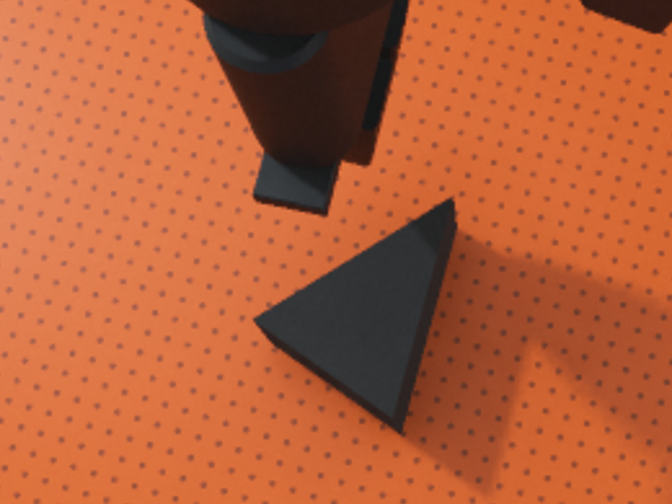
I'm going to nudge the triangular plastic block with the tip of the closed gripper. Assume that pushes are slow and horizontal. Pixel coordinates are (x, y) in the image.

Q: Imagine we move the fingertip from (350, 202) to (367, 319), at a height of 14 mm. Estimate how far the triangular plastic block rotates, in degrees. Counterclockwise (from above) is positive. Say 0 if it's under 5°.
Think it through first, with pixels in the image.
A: In the image, it goes mostly down.
The center of mass is at (371, 322).
The push's line passes through the center of mass.
Pushing down, through the center of mass, slides it with almost no turn.
Answer: 0
